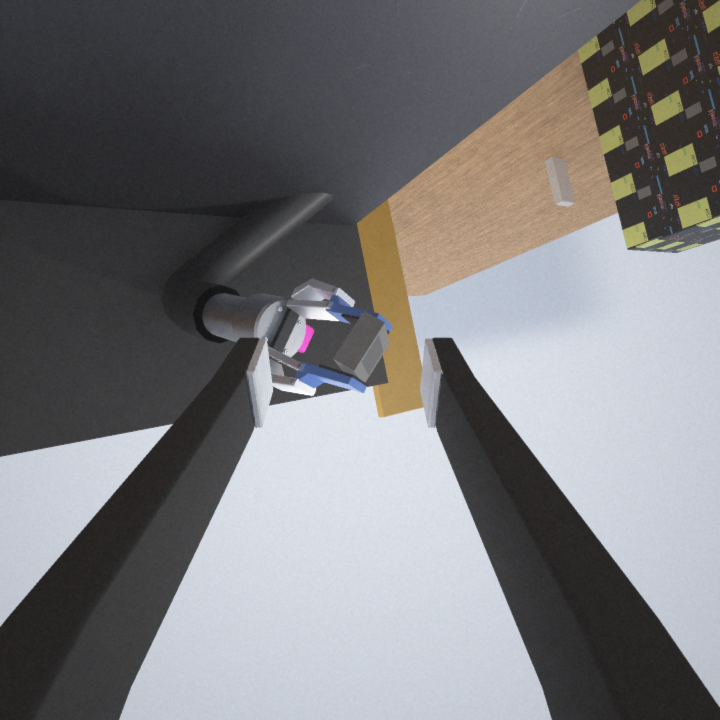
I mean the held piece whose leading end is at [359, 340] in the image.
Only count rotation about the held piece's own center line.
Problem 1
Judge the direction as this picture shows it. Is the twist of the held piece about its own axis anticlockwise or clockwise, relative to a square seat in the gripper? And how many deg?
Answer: 9° clockwise
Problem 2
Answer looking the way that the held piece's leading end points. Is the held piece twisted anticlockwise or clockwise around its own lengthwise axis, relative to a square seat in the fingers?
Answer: anticlockwise
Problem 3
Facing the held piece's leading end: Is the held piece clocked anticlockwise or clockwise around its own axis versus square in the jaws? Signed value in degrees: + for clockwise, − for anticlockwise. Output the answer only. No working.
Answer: 9
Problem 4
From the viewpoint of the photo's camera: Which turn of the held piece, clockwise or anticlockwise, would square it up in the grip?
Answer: anticlockwise
